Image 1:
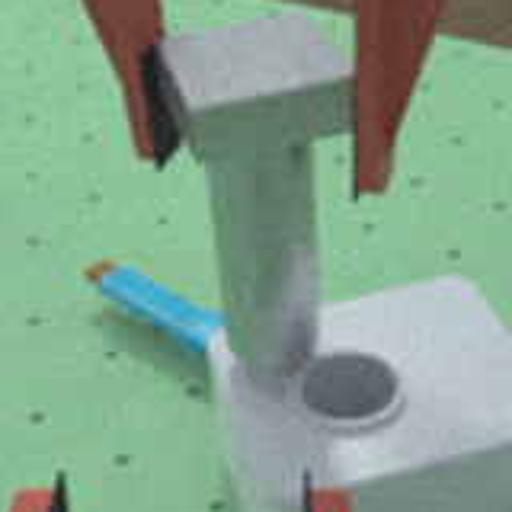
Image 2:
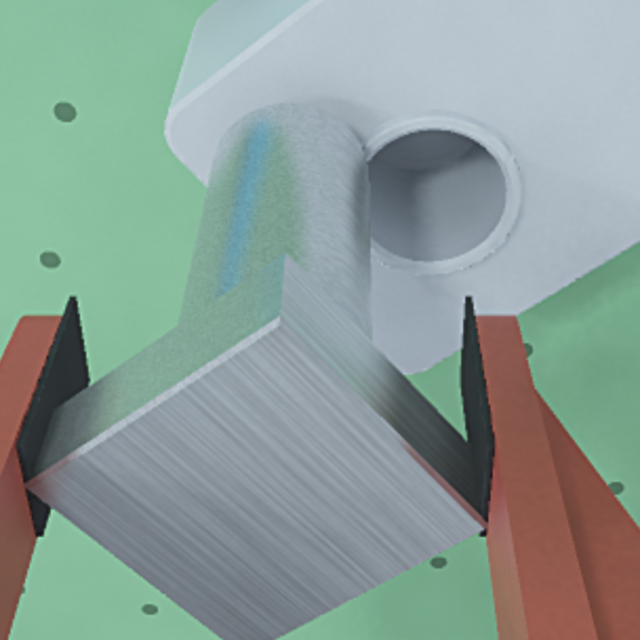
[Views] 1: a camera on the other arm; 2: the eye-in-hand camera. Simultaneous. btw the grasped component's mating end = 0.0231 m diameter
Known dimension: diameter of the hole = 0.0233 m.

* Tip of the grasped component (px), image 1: [273, 341]
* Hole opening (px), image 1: [347, 384]
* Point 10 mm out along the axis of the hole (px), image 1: [347, 351]
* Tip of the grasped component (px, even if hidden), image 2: [291, 169]
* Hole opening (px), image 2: [431, 200]
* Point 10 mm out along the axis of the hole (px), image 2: [435, 234]
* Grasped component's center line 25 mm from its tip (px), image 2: [282, 259]
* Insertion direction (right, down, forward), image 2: [0.00, -0.57, 0.82]
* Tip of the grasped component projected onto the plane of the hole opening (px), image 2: [291, 161]
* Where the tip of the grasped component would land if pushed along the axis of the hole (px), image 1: [274, 349]

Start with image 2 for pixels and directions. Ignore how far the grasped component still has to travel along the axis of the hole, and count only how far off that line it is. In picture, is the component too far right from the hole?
No

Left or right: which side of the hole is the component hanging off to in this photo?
left

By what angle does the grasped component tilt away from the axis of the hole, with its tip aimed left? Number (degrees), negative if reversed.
0.0

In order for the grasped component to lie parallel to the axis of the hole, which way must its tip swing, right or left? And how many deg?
0.0°

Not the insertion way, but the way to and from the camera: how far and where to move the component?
7 mm farther from the camera

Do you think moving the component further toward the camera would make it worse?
Yes

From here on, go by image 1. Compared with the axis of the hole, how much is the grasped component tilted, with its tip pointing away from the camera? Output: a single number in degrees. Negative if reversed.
0.0

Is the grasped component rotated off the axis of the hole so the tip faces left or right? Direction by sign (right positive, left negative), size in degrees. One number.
0.0
